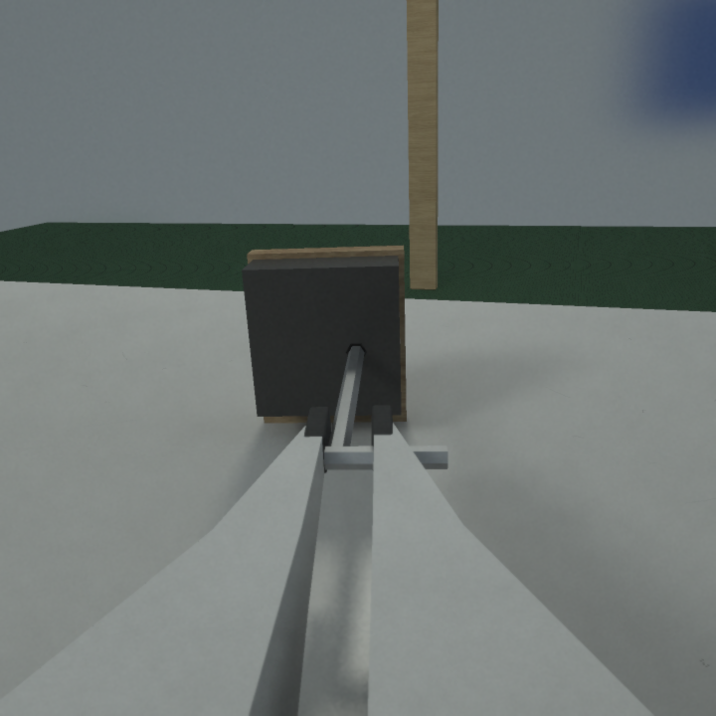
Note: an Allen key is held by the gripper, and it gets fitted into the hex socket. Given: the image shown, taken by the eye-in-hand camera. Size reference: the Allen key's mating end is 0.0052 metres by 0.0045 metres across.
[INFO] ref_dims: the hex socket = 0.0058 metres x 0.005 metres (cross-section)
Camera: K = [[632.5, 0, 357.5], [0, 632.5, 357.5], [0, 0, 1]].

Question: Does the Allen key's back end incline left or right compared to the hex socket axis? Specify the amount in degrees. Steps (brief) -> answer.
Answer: Tip at (356, 352)
50 mm back along its center line: (344, 418)
If it were straight, that would be at (344, 418)
The difference has a component of 0.5 px left
At about 3.94 px/mm, that's 0.5 / 3.94 = 0.1 mm
Its back end leans asin(0.1 / 50) = 0° that way
Answer: 0°

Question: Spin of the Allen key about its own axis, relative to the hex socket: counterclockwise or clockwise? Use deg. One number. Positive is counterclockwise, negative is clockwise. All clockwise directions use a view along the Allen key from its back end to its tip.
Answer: 0

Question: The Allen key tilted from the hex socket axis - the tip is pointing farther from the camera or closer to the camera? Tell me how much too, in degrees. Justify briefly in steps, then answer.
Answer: If it were straight, the Allen key would be seen about 20° from end-on
It's seen about 20° from end-on
Its back end leans 20 - 20 = 0°
Answer: 0°

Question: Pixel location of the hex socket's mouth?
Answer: (356, 352)

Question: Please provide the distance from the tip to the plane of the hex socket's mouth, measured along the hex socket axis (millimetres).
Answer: 0.2

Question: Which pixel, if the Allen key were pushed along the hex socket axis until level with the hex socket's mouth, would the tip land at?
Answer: (356, 352)
